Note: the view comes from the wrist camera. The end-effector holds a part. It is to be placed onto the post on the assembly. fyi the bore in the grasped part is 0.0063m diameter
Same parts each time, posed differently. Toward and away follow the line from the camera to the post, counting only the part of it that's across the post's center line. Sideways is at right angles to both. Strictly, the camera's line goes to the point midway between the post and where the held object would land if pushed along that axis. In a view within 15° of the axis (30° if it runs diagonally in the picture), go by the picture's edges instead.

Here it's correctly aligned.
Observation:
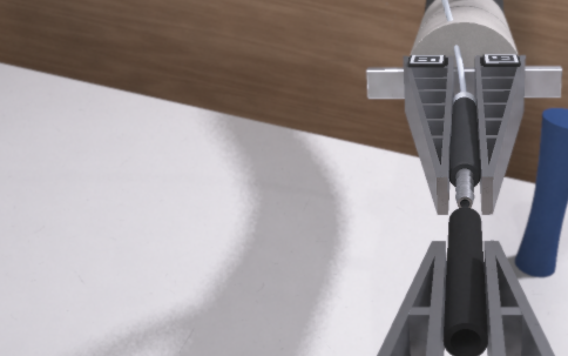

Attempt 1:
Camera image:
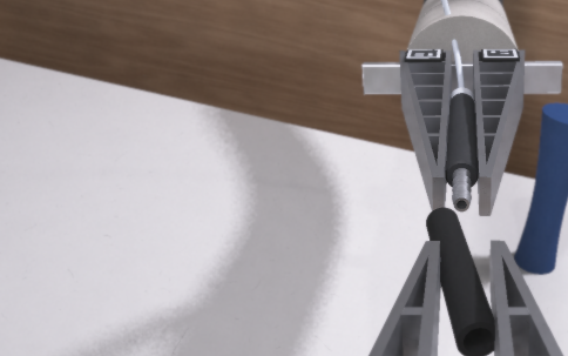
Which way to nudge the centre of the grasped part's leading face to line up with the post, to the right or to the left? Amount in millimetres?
5.4 mm right

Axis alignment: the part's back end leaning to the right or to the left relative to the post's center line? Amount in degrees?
10.6 degrees right
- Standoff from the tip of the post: 4.9 mm

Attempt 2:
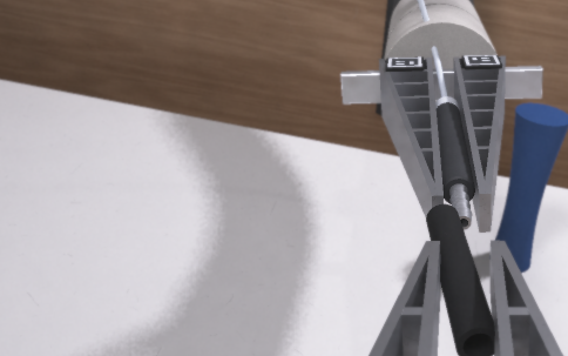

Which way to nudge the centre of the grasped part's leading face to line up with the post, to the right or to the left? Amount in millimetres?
5.7 mm right

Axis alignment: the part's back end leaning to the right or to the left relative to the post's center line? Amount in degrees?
5.9 degrees right
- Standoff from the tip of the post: 0.8 mm

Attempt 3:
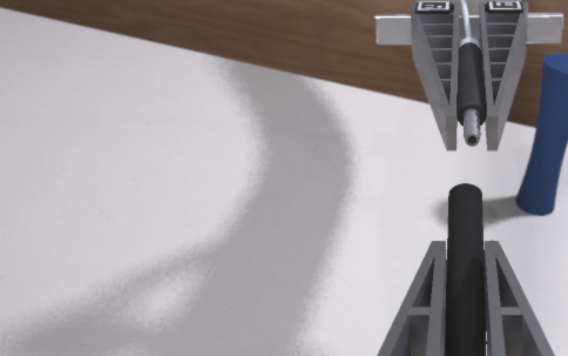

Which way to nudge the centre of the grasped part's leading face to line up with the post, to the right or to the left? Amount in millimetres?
2.3 mm right

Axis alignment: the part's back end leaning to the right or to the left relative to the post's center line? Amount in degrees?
0.5 degrees left
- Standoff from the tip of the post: 33.9 mm

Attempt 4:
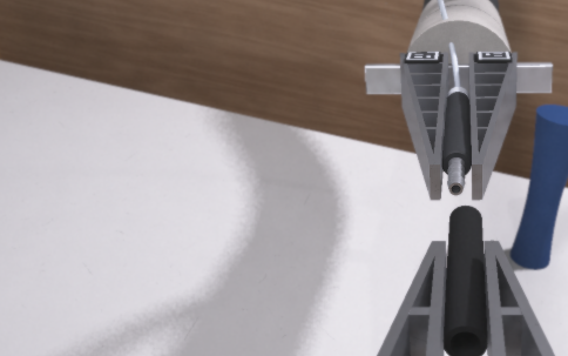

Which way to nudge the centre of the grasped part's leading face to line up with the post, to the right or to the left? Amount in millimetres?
3.0 mm left

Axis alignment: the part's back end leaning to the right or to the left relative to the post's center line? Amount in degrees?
0.3 degrees left
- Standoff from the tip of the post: 23.1 mm

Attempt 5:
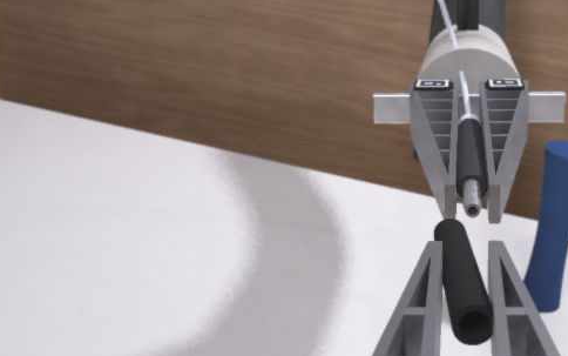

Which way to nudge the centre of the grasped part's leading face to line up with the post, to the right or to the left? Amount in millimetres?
6.7 mm right

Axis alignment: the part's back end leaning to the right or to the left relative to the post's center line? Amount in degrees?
7.1 degrees right
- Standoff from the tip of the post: 12.1 mm

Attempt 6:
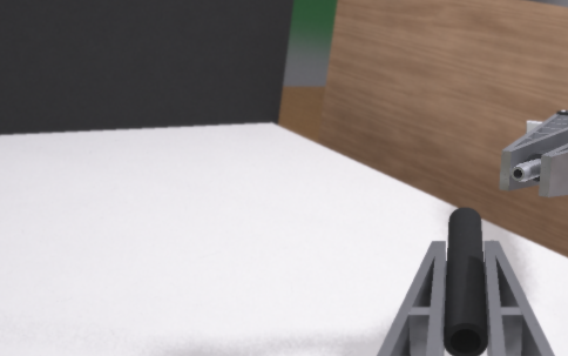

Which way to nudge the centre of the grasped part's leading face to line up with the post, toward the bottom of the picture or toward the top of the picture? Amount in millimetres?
7.8 mm up

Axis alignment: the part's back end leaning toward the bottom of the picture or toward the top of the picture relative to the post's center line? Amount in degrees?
26.5 degrees down
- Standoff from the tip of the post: 25.2 mm

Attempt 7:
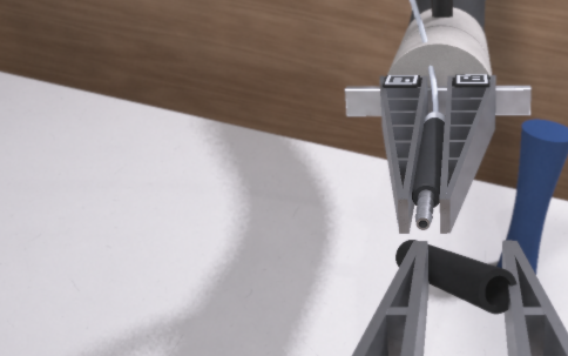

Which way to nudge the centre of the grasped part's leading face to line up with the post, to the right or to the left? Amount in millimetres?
2.4 mm right

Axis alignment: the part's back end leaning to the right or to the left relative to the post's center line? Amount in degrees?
22.9 degrees right
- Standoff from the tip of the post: 26.3 mm
